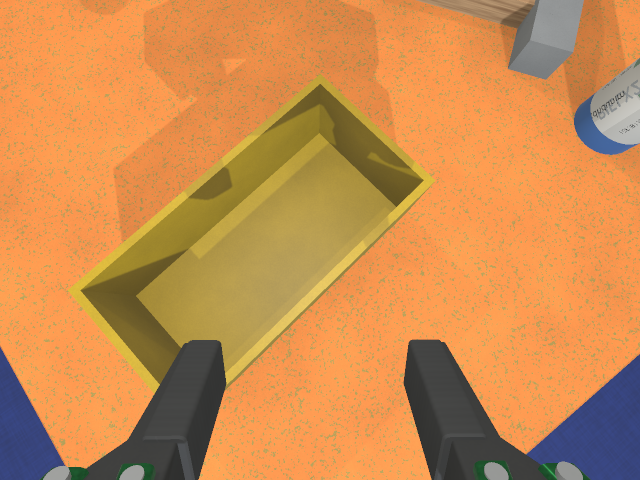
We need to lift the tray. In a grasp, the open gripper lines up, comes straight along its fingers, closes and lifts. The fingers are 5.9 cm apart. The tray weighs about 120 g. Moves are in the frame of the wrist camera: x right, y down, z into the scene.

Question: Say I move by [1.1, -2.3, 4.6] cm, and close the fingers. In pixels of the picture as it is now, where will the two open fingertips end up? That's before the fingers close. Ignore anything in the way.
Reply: [274, 277] and [405, 277]

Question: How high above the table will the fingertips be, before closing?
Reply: 5.5 cm

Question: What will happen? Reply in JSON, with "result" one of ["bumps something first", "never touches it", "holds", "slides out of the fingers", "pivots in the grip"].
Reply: {"result": "slides out of the fingers"}

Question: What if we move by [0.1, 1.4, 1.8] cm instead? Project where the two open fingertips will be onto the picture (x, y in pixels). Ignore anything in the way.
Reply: [238, 385] and [396, 385]

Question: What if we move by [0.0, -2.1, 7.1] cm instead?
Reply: [260, 276] and [373, 275]

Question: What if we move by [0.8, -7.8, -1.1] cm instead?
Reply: [241, 111] and [442, 112]

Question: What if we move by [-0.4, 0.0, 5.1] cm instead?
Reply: [244, 326] and [371, 326]

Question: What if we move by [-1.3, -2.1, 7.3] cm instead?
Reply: [236, 276] and [348, 276]

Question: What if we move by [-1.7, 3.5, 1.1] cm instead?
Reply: [184, 450] and [350, 449]

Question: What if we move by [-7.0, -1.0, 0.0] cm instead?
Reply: [8, 331] and [190, 330]

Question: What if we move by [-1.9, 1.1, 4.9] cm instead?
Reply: [210, 351] and [339, 350]
